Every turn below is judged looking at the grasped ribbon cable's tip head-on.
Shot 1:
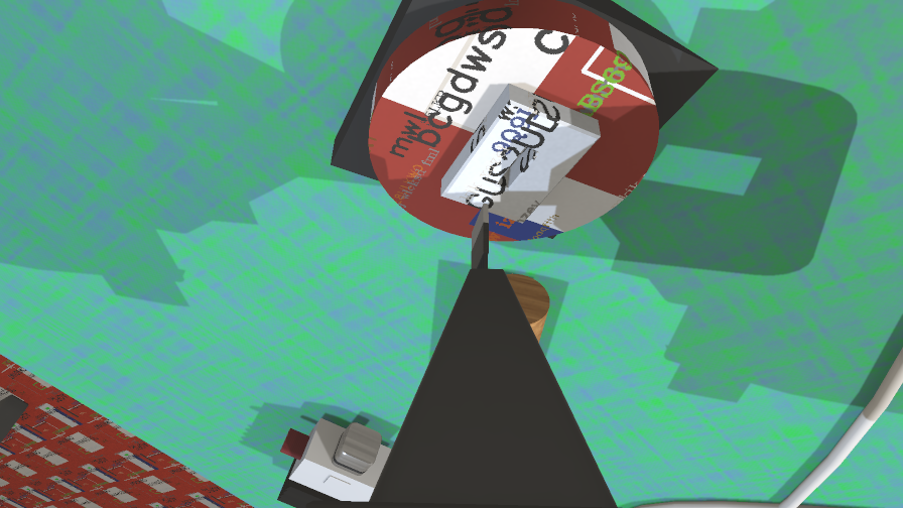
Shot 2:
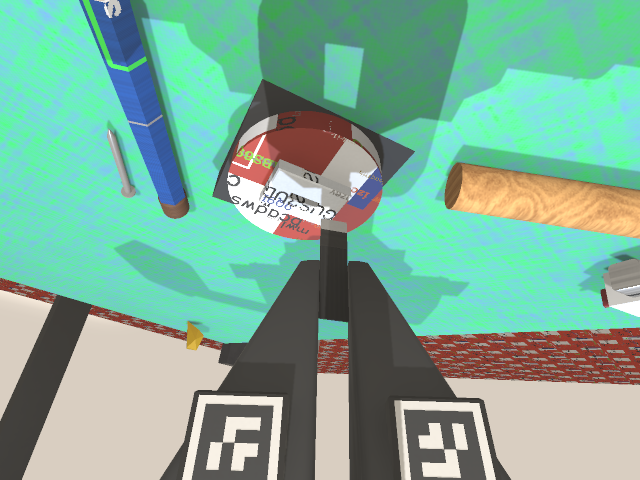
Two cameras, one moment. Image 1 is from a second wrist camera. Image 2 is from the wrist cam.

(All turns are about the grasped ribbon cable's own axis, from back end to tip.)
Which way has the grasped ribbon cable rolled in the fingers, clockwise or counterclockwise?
counterclockwise
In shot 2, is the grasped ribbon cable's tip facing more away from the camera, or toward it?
away
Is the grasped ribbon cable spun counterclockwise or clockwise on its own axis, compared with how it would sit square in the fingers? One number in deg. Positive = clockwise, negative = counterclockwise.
-13
